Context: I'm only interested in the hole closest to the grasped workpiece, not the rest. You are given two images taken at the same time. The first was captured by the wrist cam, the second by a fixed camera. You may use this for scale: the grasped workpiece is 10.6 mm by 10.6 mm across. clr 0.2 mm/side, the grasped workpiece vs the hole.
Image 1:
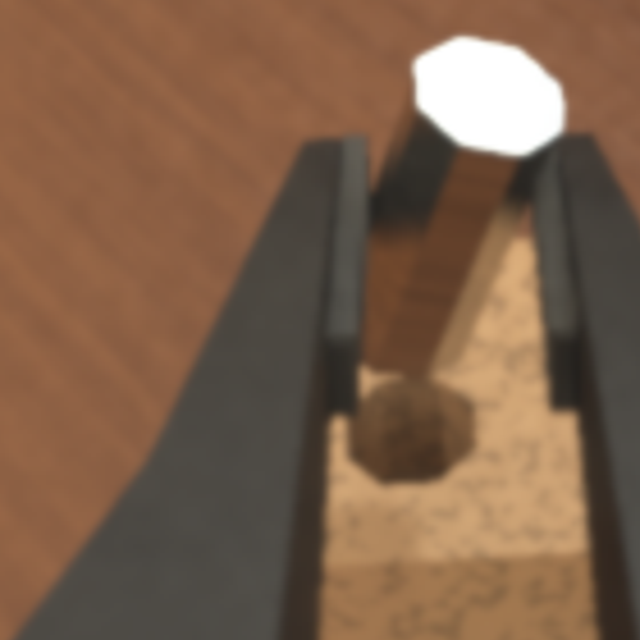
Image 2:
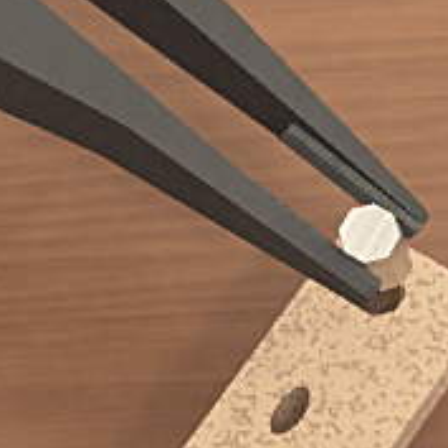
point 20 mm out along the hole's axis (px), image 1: (390, 267)
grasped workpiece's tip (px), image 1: (398, 325)
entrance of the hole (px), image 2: (377, 290)
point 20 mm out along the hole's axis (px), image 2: (383, 241)
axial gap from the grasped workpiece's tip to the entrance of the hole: 12 mm
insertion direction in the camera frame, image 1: [0.04, 0.76, 0.65]
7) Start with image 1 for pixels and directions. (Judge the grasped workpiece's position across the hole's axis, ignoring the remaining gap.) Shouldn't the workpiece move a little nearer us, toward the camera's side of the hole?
Yes
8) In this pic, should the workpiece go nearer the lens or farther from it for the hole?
Nearer
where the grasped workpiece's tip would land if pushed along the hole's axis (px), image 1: (409, 422)
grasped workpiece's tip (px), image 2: (384, 262)
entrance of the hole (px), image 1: (409, 430)
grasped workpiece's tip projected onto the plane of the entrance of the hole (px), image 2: (380, 292)
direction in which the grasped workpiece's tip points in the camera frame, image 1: [-0.29, 0.73, 0.62]
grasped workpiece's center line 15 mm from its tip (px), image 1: (448, 198)
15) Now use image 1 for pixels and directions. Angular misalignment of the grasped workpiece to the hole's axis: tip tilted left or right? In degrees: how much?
19.1 degrees left
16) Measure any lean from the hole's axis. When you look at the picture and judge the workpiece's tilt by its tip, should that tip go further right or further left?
The tip should go further right.
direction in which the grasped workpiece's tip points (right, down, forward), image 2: [0.13, 0.17, 0.98]
